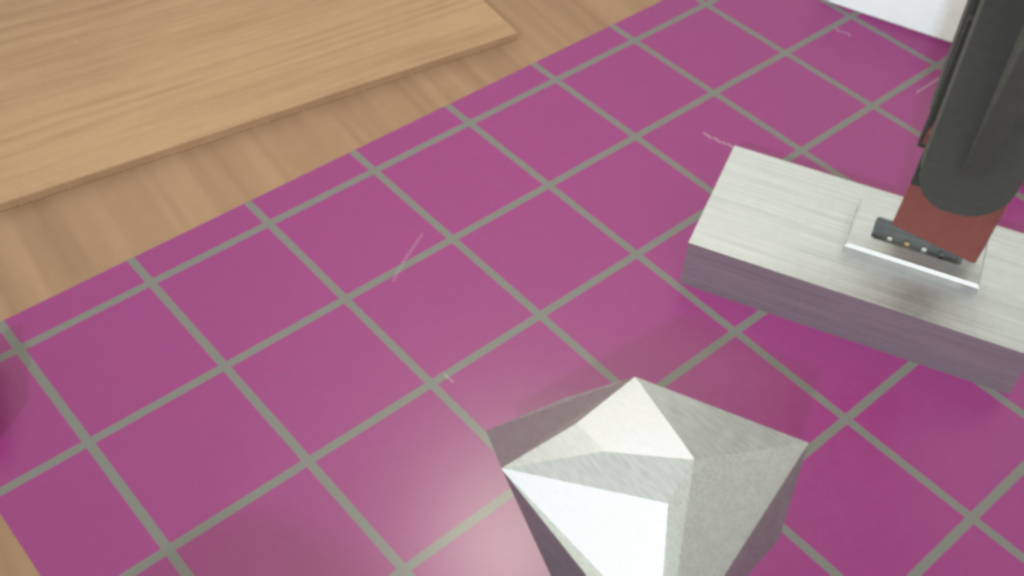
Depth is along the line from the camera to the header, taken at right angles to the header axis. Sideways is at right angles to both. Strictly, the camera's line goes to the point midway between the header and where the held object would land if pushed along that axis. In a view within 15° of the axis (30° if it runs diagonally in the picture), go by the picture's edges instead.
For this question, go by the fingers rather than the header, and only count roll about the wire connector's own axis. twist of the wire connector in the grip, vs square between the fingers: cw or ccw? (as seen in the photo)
cw
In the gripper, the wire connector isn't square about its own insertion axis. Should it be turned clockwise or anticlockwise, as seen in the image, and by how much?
anticlockwise, 16°
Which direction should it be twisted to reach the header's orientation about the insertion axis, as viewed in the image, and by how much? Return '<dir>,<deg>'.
counterclockwise,12
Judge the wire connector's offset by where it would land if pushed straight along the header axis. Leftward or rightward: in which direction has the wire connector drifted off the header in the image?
Rightward
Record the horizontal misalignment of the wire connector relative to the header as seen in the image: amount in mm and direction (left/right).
2.6 mm right
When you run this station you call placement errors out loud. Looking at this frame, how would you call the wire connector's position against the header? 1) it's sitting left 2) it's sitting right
2
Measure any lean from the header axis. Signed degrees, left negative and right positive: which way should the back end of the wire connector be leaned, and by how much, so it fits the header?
-2°
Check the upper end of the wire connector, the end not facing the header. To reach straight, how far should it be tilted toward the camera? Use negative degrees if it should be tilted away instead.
3°
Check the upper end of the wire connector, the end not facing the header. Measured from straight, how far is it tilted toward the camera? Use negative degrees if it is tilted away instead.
-3°
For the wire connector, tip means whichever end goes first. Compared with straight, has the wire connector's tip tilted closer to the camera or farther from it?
Closer to the camera.
